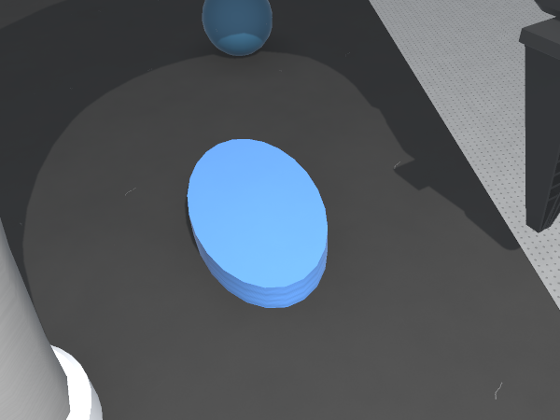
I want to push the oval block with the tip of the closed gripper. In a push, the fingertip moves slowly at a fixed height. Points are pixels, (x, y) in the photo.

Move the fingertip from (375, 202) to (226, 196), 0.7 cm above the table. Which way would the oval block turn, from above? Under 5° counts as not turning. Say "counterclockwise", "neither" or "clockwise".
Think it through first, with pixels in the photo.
In the photo, it goes mostly left.
The center of mass is at (256, 212).
The push's line passes above the center of mass.
Pushing left, above the center of mass, turns it counterclockwise.
Answer: counterclockwise
